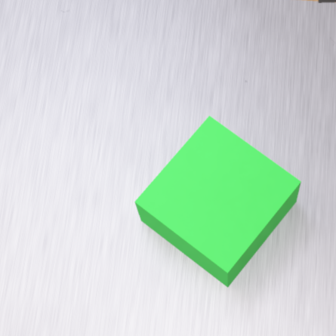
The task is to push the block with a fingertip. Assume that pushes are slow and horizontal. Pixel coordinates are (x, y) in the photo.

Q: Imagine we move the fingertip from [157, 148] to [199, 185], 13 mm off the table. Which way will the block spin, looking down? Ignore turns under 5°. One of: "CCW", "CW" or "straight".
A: straight
